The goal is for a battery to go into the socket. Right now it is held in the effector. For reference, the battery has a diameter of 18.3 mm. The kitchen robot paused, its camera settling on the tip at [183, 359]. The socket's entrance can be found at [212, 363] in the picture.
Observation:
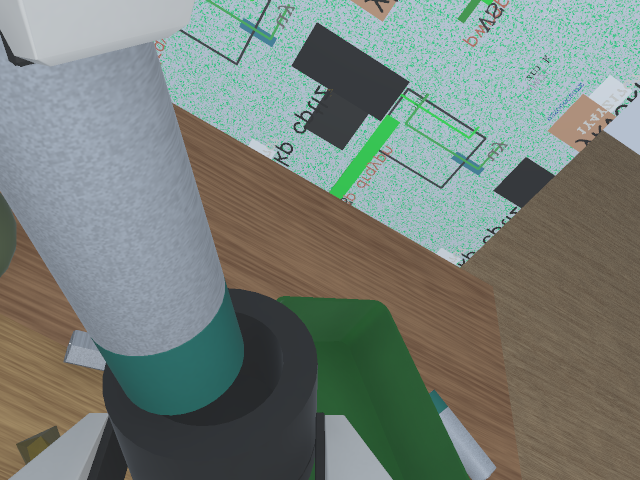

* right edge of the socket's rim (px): [281, 347]
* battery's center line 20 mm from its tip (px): [143, 270]
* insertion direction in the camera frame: [-0.02, 0.76, 0.65]
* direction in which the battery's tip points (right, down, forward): [0.08, 0.69, 0.72]
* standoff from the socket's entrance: 1.3 mm
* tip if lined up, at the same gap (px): [211, 357]
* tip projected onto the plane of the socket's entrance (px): [184, 364]

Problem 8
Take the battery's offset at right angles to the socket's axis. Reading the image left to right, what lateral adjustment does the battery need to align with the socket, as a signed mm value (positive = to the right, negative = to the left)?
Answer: +4.0 mm

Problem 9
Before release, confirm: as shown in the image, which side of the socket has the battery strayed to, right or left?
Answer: Left

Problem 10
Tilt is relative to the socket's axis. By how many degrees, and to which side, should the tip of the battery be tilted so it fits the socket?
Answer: 7° to the left

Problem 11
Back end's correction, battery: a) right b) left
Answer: a

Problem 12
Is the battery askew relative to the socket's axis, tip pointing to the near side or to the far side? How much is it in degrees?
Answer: 4° to the far side
